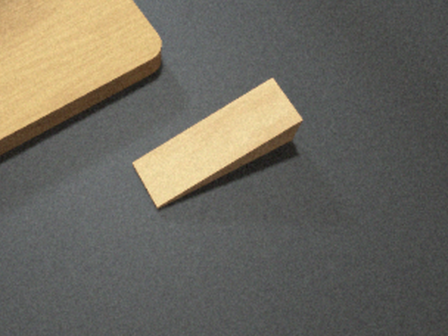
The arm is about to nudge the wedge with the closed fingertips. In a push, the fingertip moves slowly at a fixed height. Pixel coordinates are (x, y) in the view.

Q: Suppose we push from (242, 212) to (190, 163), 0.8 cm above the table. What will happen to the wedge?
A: It slides, and turns clockwise by about 30° (seen from above).
